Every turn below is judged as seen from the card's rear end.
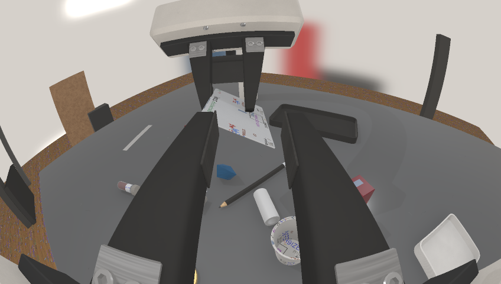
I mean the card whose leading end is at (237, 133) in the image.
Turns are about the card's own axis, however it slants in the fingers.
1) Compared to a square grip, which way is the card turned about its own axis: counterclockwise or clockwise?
Counterclockwise
